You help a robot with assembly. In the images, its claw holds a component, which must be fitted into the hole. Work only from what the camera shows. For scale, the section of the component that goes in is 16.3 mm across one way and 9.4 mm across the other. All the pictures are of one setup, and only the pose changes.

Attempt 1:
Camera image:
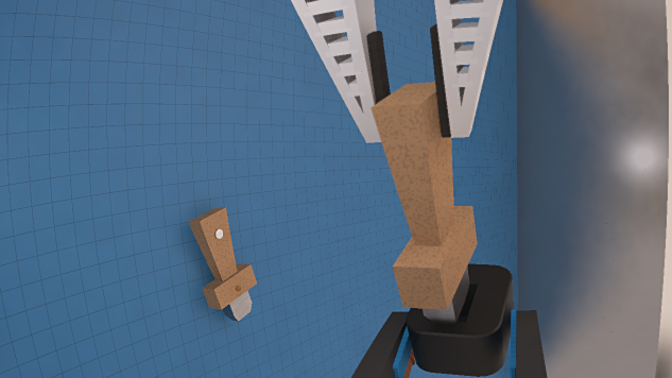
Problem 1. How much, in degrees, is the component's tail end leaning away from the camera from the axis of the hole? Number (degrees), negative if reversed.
1

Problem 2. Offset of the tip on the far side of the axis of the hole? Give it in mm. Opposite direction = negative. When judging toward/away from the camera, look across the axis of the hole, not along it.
-4.9

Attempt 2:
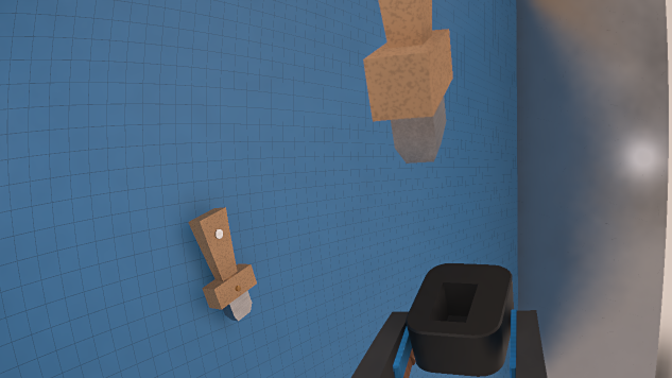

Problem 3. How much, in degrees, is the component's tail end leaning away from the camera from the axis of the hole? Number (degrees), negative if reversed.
-1

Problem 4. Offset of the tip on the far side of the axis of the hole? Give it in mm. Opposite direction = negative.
-7.3
